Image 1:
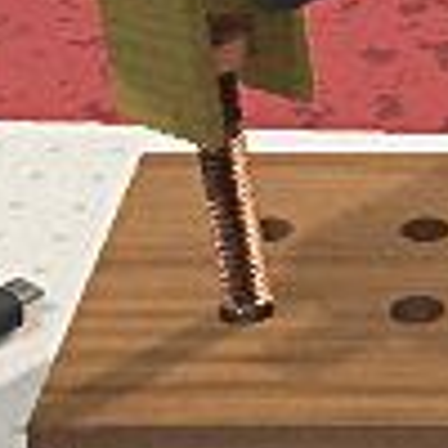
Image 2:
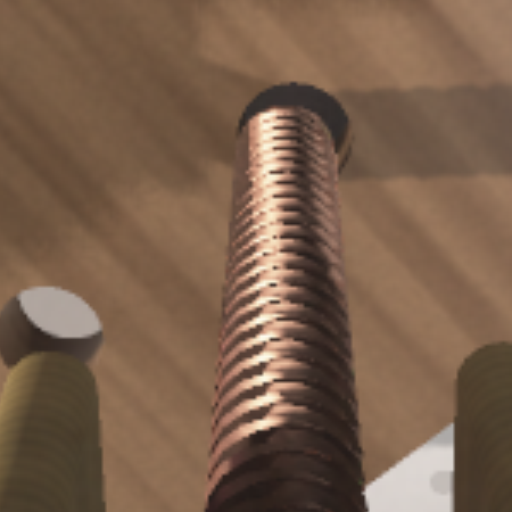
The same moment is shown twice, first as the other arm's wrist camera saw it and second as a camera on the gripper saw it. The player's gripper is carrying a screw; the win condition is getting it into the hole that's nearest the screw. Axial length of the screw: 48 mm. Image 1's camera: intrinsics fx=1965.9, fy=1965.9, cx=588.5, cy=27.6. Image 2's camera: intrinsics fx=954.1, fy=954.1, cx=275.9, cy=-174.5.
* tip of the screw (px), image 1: (247, 301)
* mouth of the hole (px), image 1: (245, 310)
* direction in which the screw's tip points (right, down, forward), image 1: [0.08, 0.93, 0.35]
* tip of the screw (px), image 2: (285, 147)
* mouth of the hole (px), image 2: (294, 137)
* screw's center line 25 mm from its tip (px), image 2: (285, 404)
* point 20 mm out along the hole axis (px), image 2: (284, 291)
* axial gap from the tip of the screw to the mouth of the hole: 1 mm
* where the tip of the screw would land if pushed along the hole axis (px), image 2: (286, 139)
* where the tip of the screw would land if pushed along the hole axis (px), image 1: (247, 308)
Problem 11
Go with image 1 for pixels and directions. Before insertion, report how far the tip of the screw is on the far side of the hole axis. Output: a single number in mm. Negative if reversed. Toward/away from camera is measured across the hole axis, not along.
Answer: 1
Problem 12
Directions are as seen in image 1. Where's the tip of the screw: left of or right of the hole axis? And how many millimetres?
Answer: 0 mm
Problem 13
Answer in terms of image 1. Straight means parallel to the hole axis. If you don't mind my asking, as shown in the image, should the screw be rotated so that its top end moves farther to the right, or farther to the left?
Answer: Its top end should move 5° farther to the right.
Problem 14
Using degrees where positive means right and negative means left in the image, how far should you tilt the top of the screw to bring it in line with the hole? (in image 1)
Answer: 5°
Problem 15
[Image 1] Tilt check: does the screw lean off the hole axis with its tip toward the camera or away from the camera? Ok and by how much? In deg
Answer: toward, 2°
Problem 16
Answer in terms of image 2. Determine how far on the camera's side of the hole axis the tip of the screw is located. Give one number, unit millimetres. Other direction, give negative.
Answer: 0
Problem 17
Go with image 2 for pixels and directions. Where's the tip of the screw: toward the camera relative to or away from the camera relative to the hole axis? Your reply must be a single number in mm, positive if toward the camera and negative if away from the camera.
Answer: 0
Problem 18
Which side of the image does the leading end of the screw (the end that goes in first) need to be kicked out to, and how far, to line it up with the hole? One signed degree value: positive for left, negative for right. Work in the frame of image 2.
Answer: -3°
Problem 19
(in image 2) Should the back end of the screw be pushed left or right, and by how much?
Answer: Left, 3°
